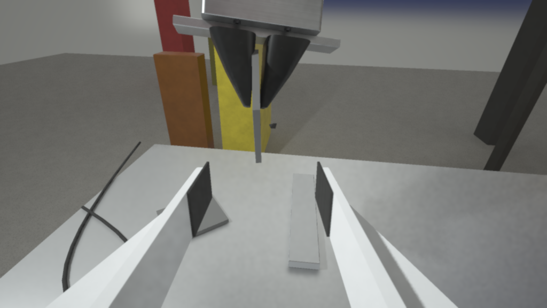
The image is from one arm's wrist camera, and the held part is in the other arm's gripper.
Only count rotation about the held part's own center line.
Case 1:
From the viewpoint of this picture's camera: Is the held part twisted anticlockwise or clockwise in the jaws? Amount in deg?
9 degrees anticlockwise
